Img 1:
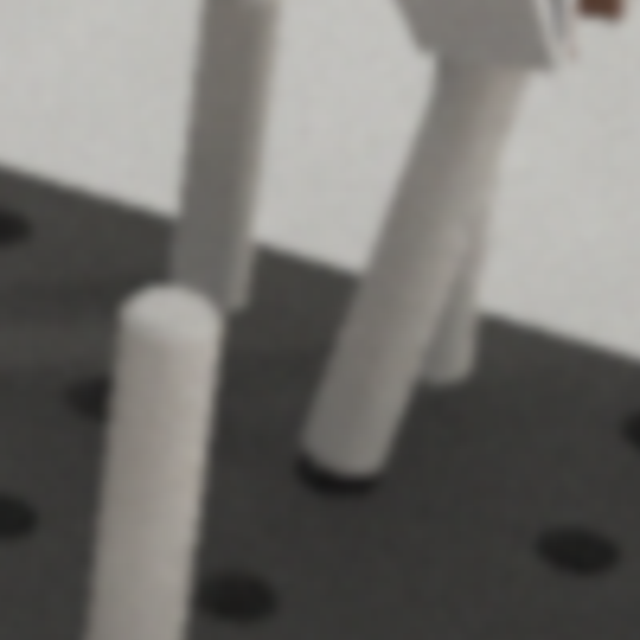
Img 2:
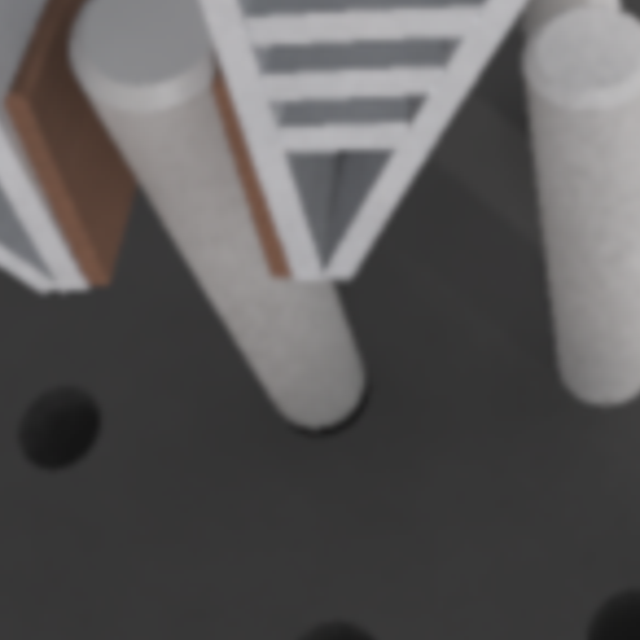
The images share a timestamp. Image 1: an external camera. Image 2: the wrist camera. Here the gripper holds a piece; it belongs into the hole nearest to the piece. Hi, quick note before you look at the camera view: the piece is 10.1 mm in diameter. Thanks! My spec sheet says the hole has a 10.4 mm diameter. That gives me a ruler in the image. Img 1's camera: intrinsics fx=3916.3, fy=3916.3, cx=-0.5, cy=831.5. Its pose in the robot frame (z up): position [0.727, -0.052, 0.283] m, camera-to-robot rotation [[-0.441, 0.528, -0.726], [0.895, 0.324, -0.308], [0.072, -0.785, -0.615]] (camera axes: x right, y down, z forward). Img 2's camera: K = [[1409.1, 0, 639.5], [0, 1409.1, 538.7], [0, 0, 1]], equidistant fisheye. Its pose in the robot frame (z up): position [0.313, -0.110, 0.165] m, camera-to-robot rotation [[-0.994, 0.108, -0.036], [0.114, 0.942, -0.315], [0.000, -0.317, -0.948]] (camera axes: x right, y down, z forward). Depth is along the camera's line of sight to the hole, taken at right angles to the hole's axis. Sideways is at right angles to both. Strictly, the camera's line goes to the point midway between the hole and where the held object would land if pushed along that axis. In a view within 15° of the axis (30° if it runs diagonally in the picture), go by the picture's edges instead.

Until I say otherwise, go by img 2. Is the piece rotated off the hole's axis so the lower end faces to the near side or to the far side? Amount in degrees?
11 degrees to the far side
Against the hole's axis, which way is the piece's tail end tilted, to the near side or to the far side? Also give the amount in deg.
11 degrees to the near side
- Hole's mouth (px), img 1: (337, 473)
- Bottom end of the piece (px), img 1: (339, 456)
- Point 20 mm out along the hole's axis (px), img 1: (358, 331)
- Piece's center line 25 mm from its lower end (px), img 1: (405, 283)
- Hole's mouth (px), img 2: (323, 393)
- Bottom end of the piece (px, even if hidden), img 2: (318, 383)
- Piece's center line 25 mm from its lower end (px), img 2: (283, 310)
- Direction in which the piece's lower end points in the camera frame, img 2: [-0.09, 0.16, 0.98]
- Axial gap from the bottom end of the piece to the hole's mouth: 2 mm
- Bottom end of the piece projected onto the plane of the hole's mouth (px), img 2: (323, 392)
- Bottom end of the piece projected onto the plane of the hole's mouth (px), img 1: (336, 473)
